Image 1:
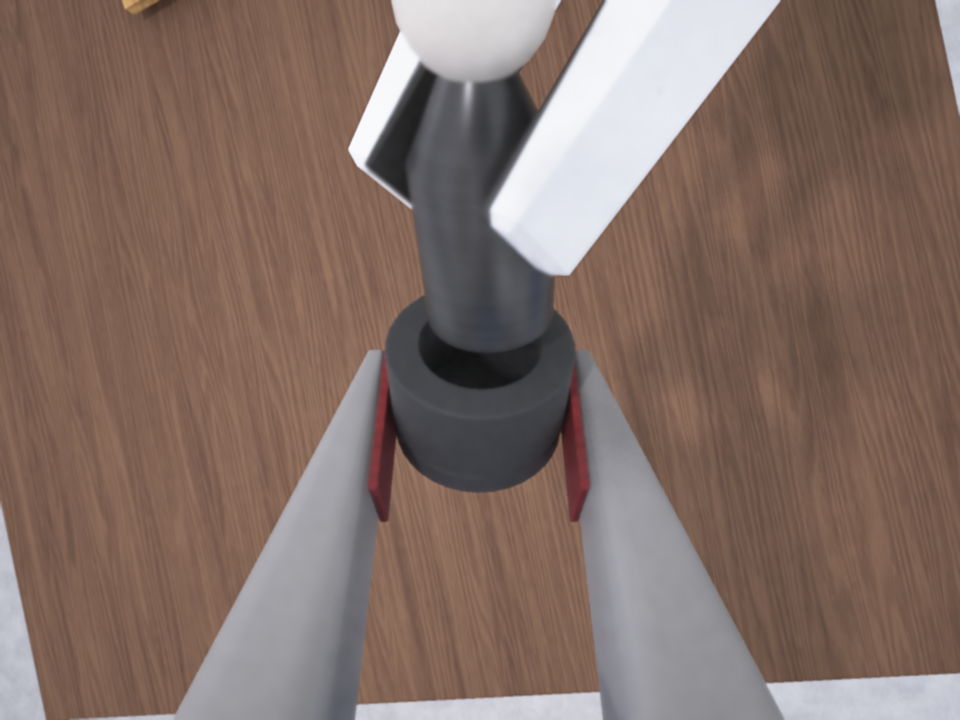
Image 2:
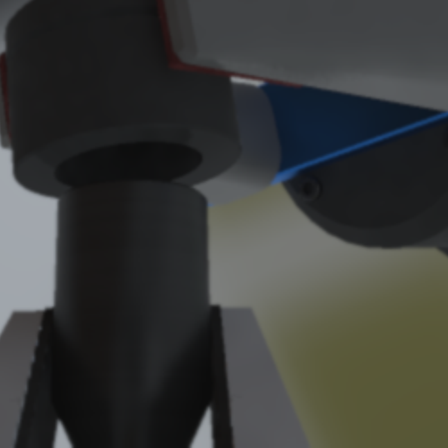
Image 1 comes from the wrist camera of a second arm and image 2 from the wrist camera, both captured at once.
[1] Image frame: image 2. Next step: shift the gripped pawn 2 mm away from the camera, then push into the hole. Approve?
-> Not yet. Tilt the gripped pawn's rear end 6° right, pivoting on its leading end. Then make that move, and push it straight in.
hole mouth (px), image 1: (480, 341)
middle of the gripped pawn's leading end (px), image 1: (490, 312)
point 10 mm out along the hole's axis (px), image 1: (481, 298)
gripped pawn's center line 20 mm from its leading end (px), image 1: (484, 205)
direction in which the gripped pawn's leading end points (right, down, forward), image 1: [0.05, 0.74, 0.68]
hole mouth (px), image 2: (128, 167)
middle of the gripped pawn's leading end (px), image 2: (132, 199)
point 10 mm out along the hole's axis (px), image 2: (135, 234)
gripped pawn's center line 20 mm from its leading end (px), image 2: (132, 344)
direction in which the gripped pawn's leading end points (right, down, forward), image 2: [-0.02, -0.90, 0.43]
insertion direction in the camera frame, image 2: [-0.12, -0.90, 0.42]
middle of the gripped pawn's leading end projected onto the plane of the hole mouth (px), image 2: (128, 162)
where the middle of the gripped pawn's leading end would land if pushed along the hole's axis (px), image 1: (489, 336)
